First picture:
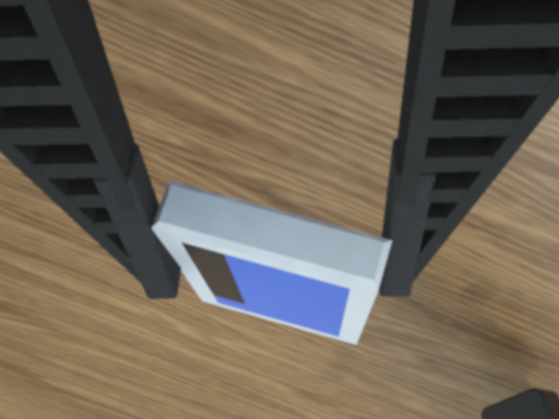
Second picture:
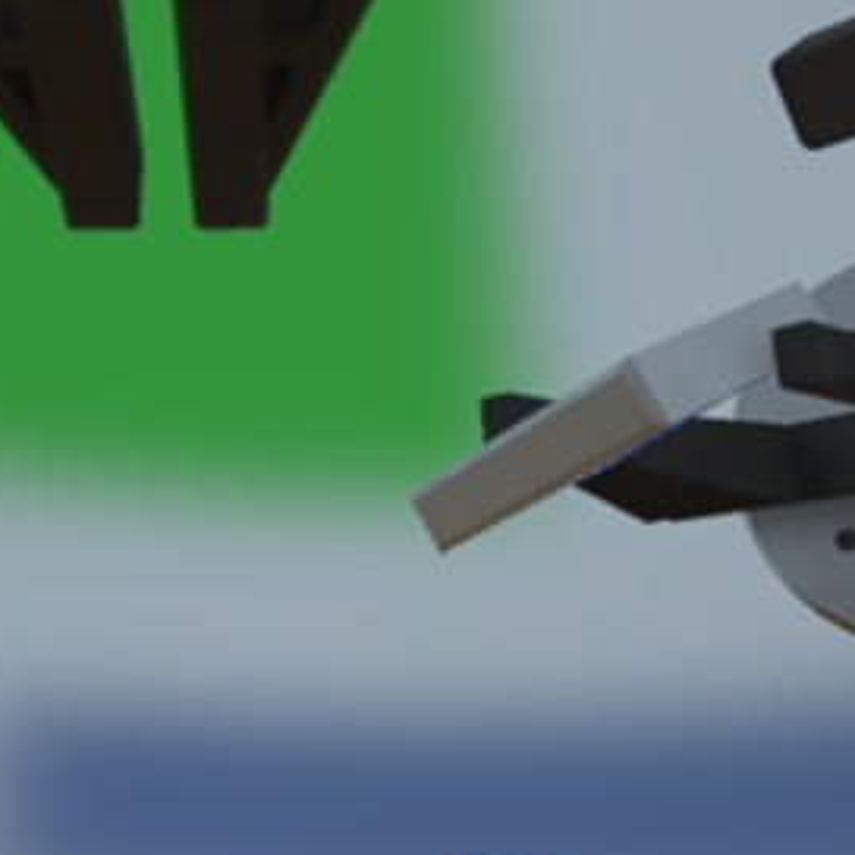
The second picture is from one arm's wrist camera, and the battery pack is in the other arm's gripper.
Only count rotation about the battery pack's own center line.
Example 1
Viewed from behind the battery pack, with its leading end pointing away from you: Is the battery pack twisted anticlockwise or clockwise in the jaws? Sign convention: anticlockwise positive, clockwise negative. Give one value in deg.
-16
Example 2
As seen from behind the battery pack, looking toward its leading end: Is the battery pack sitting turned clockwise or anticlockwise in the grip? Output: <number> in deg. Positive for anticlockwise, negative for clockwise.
-16
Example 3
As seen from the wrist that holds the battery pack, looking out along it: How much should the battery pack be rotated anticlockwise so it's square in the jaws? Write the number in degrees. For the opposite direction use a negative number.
16
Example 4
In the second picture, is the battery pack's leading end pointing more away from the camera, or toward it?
toward
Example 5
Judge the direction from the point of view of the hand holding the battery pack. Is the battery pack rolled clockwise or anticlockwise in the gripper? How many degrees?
clockwise, 16 degrees
